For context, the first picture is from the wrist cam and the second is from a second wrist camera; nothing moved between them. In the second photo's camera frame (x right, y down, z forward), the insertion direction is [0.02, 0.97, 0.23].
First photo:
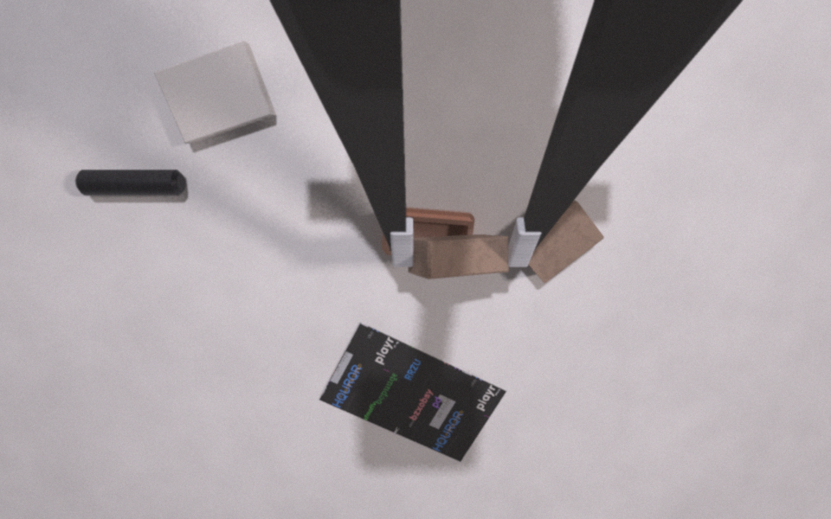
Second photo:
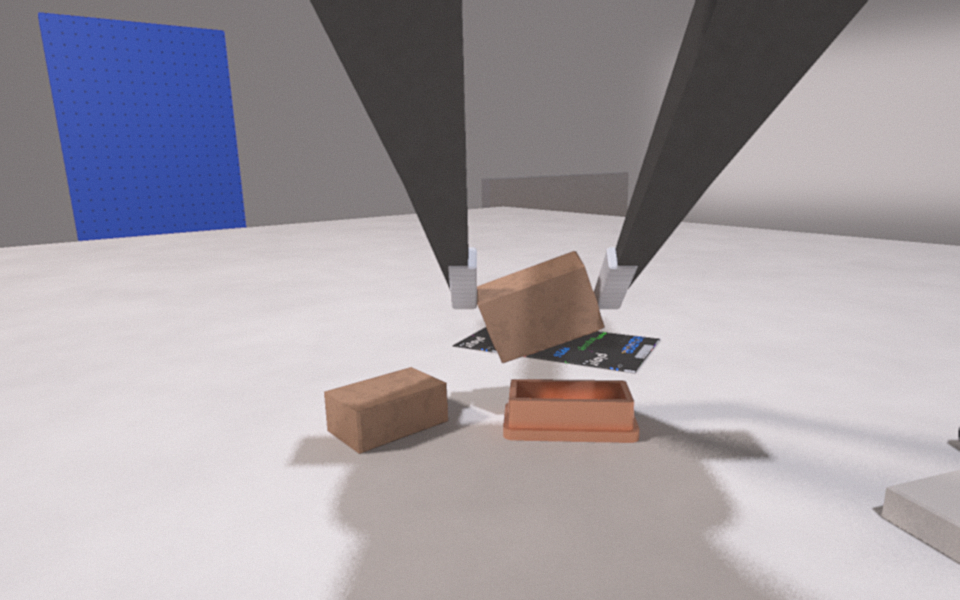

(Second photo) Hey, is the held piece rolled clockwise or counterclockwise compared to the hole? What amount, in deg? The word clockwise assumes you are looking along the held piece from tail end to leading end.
5° counterclockwise

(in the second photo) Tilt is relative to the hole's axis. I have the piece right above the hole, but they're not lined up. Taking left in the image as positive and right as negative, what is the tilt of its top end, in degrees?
18°

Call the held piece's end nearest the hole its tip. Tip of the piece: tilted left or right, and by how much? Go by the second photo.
Right by 18°

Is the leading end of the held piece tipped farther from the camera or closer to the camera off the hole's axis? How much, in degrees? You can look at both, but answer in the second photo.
13° farther

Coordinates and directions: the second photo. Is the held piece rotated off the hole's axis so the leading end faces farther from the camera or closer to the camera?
Farther

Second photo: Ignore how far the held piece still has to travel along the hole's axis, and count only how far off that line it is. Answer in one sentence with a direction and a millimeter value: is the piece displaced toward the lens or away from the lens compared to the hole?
It is displaced 1.5 mm away from the lens.

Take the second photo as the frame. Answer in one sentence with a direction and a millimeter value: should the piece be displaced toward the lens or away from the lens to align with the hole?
It should be displaced 1.5 mm toward the lens.
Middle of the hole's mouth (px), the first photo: (428, 238)
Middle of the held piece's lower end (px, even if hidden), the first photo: (445, 252)
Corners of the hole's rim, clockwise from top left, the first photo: (392, 219), (468, 225), (464, 256), (389, 250)
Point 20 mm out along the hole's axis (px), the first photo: (431, 248)
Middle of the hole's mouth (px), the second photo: (569, 389)
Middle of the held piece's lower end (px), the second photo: (550, 337)
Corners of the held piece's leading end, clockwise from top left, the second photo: (502, 345), (594, 312), (602, 328), (504, 363)
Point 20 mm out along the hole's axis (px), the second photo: (570, 334)
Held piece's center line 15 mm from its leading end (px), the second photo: (536, 299)
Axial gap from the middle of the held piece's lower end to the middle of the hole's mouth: 18.3 mm
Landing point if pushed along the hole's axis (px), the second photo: (550, 387)
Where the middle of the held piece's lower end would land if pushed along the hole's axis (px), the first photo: (442, 242)
